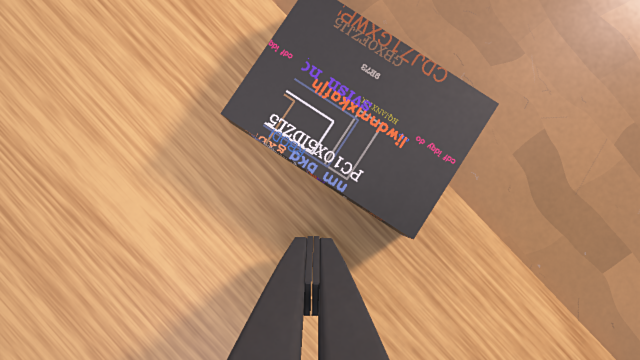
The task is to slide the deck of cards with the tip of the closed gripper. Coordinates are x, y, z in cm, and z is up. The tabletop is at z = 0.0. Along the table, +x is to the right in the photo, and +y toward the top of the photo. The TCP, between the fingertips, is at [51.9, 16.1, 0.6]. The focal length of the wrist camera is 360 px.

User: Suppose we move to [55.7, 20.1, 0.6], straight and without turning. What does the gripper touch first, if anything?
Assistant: The deck of cards
